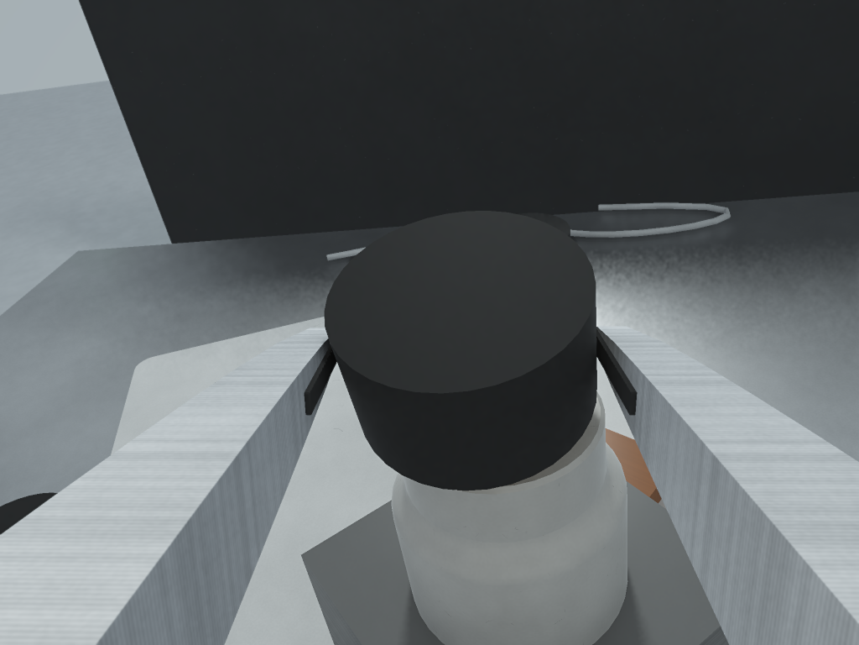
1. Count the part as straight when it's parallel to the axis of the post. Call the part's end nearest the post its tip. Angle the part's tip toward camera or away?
toward
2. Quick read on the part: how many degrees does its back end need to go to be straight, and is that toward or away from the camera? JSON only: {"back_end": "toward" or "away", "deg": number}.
{"back_end": "away", "deg": 10}
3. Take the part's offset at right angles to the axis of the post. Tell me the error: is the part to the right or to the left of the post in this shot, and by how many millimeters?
To the left, 4.3 millimeters
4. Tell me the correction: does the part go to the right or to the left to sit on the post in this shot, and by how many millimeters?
To the right, 4.3 millimeters
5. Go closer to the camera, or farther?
Closer.
